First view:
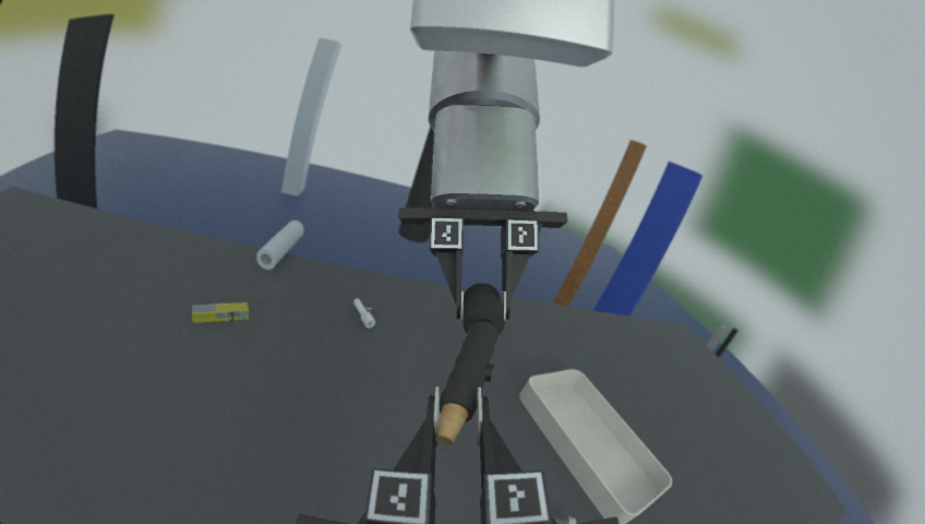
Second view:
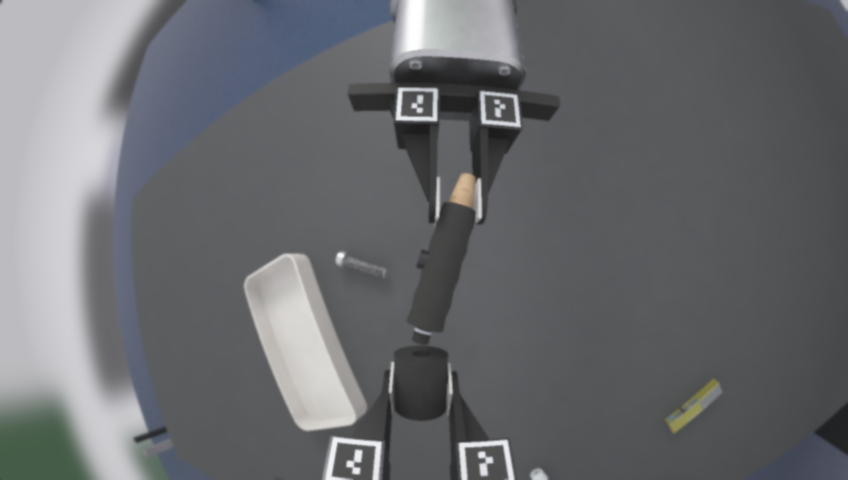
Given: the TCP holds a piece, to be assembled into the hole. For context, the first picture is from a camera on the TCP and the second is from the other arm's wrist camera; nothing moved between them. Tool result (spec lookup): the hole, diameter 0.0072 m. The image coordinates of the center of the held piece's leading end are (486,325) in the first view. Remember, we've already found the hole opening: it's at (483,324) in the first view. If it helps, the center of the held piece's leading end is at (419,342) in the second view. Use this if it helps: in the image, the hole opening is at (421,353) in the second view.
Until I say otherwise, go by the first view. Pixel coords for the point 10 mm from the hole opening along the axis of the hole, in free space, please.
(485,336)
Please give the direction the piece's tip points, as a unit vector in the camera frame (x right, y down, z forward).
[0.24, -0.46, 0.86]
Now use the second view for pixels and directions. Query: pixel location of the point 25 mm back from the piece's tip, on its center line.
(439,277)
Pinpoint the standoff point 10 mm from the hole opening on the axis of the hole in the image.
(421,328)
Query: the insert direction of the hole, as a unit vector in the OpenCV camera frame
[-0.02, 1.00, -0.03]
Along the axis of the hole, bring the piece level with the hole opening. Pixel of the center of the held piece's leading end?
(419,355)
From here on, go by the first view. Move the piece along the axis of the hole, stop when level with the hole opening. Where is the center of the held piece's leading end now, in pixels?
(485,319)
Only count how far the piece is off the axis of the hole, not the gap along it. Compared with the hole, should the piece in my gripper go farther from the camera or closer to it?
It should go farther from the camera.
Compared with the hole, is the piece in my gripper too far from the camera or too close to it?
It's too close to the camera.
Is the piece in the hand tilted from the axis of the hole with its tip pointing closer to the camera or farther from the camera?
closer
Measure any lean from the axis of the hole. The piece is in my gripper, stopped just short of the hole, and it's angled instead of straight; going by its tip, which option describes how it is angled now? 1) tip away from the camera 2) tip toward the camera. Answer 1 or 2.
2
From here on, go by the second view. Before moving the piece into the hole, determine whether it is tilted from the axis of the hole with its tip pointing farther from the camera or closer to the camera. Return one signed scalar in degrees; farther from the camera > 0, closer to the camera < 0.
-4
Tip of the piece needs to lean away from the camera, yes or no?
Yes
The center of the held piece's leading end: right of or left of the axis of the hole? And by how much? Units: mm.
0.6 mm left
